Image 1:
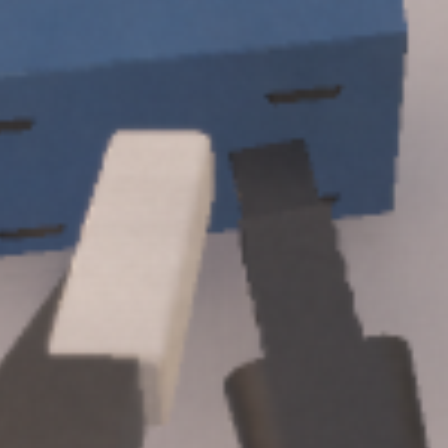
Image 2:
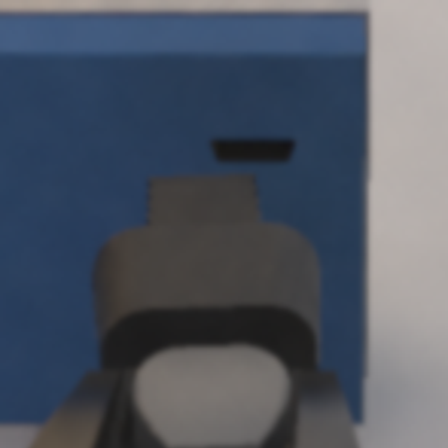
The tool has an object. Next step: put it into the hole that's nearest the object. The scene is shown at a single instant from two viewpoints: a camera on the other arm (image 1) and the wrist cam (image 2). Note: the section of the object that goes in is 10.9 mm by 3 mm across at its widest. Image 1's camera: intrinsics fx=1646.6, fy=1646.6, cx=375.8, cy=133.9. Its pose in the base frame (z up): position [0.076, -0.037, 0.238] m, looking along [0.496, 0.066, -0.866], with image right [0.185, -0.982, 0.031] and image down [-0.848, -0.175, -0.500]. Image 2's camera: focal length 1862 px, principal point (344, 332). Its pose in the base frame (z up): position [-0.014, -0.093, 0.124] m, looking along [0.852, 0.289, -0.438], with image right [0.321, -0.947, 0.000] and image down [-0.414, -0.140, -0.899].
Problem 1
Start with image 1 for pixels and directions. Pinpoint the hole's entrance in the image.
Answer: (304, 95)

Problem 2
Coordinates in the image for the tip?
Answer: (266, 150)

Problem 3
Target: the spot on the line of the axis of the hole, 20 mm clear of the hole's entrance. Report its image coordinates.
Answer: (322, 221)

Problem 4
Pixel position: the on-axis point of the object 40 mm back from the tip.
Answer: (326, 410)

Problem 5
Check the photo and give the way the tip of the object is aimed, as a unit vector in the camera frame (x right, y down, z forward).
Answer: [-0.23, -0.81, 0.54]

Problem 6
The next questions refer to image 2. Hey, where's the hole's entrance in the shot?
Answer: (253, 151)

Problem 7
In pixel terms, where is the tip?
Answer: (201, 187)

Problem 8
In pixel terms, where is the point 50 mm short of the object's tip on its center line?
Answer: (209, 341)

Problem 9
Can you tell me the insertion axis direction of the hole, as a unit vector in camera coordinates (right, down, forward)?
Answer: [0.00, -0.44, 0.90]

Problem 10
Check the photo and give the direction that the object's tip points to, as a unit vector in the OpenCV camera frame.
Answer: [-0.08, -0.38, 0.92]

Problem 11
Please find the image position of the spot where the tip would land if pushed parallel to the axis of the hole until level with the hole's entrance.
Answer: (205, 167)

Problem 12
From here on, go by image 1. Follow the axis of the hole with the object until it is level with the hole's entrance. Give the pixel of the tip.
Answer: (261, 108)

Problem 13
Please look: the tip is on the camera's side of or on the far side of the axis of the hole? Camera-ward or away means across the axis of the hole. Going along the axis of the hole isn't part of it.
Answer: Far side

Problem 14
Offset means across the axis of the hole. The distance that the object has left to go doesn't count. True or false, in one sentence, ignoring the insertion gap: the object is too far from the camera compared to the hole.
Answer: True, it is too far from the camera.

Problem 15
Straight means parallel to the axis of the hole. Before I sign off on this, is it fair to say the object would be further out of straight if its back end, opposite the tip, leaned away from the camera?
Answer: No

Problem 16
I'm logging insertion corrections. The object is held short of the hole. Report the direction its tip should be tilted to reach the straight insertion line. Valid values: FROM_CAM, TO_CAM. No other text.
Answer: TO_CAM

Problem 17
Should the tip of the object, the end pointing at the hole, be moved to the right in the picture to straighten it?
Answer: Yes

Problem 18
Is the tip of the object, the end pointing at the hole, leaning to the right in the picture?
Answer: No
